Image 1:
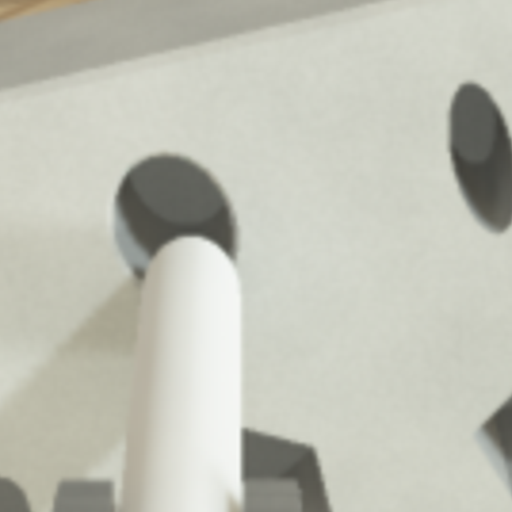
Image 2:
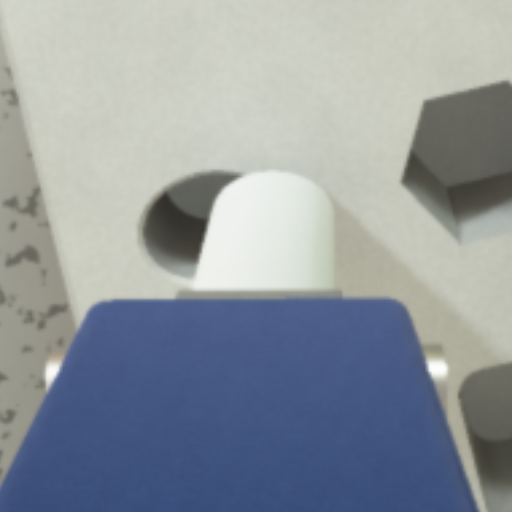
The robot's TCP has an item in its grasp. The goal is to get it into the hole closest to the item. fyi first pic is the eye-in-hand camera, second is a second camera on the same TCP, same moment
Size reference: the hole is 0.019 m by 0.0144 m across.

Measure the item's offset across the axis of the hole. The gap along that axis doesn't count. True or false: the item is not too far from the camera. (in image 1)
False

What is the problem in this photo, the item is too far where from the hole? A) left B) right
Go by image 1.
B

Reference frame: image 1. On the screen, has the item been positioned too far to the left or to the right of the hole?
It has been positioned too far to the right.

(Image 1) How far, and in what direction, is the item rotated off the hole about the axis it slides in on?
14 degrees clockwise

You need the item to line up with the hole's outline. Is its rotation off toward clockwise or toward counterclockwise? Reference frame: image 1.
It's off toward clockwise.
